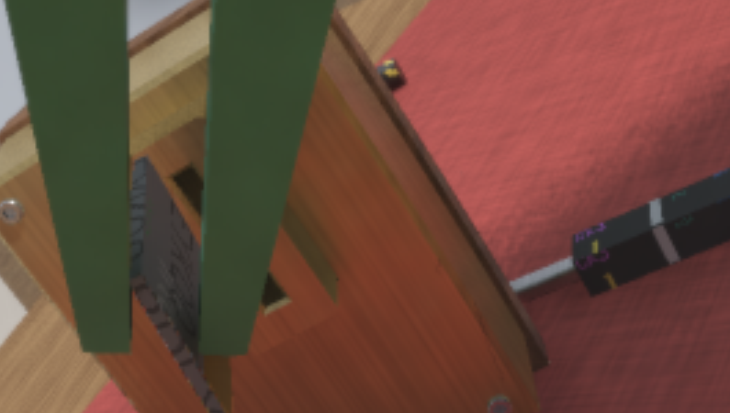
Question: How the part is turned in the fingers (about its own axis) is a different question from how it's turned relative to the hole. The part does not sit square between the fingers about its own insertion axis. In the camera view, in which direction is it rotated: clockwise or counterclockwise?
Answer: Counterclockwise
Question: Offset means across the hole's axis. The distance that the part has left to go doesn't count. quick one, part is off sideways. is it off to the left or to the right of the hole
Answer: to the left
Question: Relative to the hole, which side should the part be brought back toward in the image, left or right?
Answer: Right
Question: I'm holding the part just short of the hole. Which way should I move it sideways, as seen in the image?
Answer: Right.
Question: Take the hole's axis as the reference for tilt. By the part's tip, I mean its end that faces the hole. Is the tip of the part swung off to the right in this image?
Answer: No.
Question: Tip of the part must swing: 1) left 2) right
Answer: 2
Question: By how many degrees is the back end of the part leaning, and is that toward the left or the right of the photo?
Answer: 7.4°, toward the right.
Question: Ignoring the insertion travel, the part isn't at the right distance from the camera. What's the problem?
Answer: It's too close to the camera.
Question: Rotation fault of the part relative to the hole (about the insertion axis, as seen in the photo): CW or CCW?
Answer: CW
